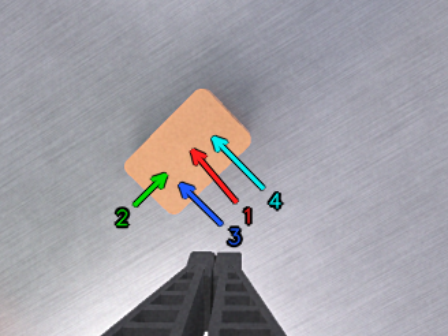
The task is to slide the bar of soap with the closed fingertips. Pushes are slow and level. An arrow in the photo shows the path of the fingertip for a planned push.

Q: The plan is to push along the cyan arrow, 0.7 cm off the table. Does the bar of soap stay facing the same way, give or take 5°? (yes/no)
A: no
